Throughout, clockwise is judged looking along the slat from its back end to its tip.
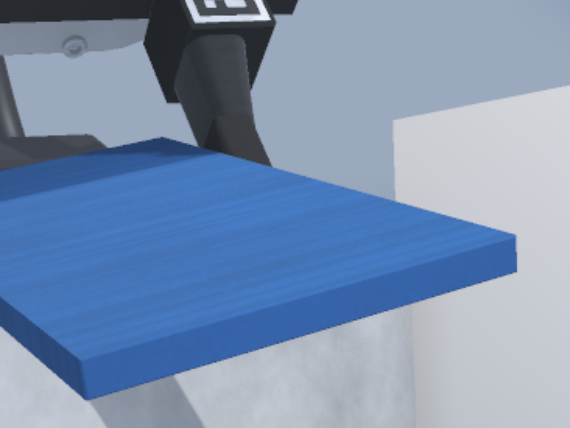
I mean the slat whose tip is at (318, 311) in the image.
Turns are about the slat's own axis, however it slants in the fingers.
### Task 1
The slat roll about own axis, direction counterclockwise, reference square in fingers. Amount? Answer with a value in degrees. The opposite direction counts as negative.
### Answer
-7
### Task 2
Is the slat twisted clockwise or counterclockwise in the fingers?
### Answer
Clockwise
